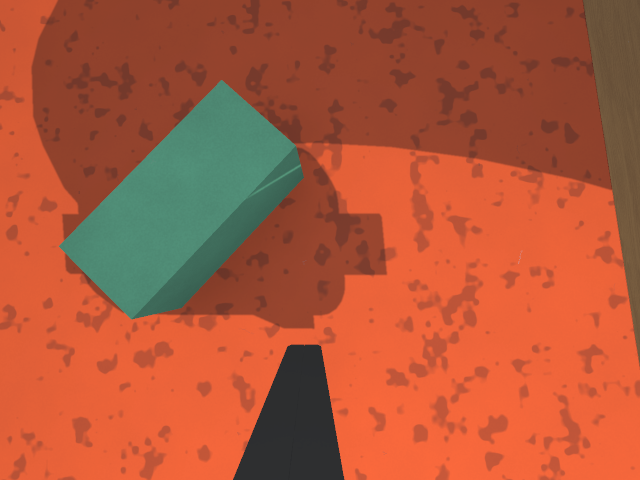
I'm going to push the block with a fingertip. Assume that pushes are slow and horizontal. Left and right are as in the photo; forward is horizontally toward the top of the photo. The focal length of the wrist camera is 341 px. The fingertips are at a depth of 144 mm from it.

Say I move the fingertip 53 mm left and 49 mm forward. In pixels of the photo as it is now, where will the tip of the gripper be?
[186, 234]

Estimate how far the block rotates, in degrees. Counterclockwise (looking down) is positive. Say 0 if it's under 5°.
-25
